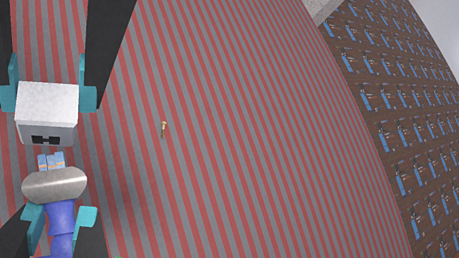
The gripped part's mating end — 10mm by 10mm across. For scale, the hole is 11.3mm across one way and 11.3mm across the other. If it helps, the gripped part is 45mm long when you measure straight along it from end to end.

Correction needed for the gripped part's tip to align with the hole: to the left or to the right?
Left

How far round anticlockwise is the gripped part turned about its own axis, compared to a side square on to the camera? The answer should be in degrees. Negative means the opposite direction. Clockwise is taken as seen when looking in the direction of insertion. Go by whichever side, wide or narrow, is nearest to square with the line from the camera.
4

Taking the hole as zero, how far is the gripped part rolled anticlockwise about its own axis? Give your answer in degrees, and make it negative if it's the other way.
5
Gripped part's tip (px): (51, 155)
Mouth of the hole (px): (45, 140)
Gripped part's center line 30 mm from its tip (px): (63, 232)
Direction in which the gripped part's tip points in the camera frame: [-0.21, -0.95, 0.25]
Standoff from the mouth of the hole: 6 mm
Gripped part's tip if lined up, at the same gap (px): (45, 155)
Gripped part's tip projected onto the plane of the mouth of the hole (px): (51, 140)
